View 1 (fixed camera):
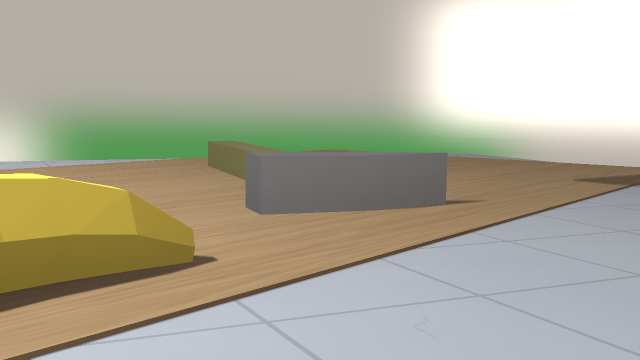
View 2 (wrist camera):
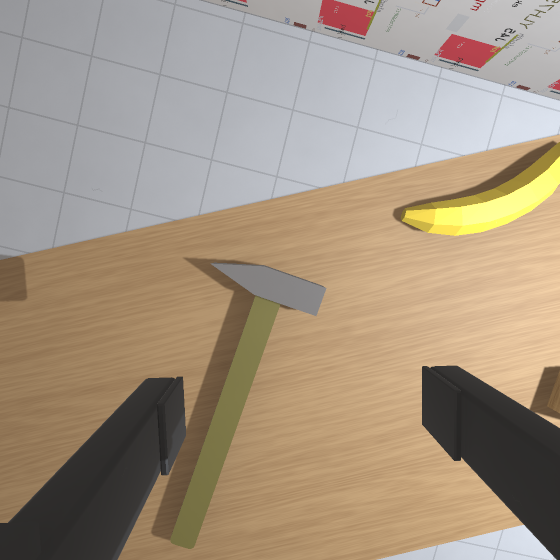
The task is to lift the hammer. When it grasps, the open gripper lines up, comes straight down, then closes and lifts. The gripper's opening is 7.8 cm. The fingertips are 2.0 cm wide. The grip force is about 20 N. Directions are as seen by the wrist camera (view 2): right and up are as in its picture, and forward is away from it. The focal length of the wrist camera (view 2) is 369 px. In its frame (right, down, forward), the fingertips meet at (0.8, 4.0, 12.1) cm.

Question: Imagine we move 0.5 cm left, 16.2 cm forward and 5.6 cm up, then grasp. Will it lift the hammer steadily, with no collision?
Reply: No.

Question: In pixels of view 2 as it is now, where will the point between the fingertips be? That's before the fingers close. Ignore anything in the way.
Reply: (283, 258)
